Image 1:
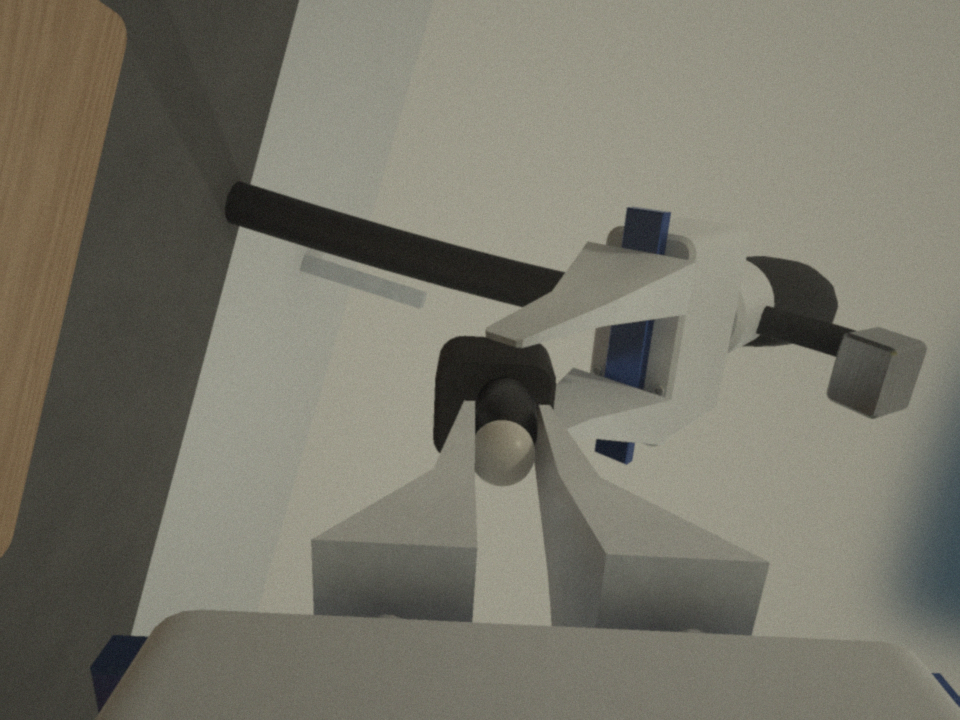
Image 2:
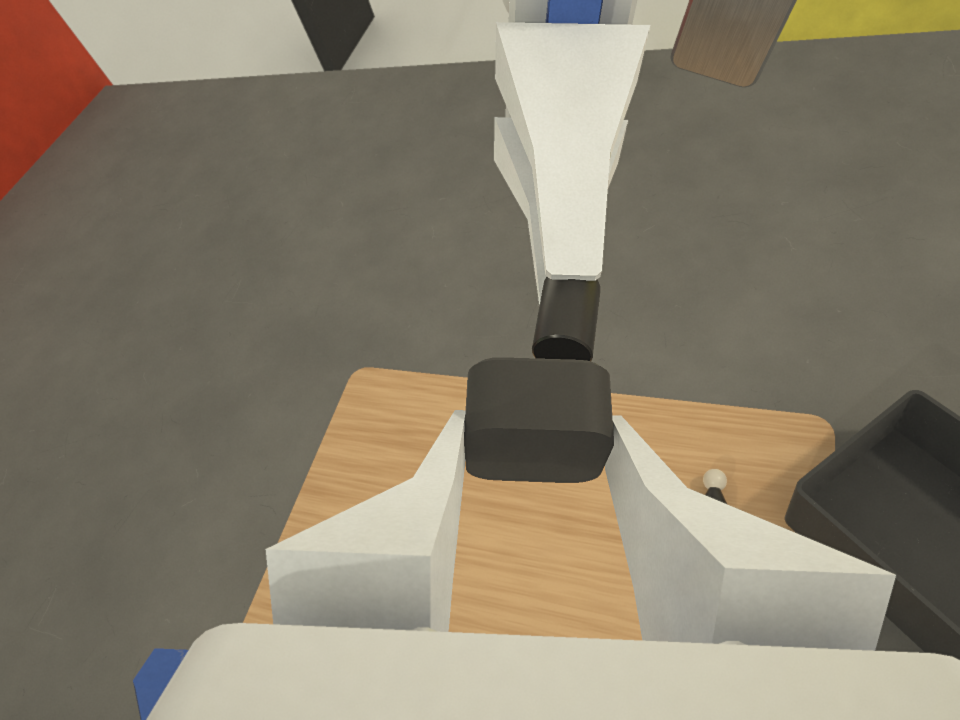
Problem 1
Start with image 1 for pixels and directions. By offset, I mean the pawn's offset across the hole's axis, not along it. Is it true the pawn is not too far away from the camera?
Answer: Yes
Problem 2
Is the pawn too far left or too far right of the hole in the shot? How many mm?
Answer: Right, 0.6 mm
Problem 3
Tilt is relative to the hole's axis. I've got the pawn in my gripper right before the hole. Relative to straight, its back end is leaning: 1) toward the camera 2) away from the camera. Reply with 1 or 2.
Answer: 1
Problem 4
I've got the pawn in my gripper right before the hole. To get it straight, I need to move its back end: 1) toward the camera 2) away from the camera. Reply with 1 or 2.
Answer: 2
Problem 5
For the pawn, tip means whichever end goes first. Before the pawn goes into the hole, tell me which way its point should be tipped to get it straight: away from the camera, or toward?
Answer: Toward
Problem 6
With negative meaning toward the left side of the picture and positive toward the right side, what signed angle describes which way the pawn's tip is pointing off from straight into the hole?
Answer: +3°
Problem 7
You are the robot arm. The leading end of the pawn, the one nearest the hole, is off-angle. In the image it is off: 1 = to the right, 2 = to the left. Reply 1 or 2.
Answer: 1
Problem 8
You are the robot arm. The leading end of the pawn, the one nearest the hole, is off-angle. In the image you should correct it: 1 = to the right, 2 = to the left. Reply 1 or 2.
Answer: 2
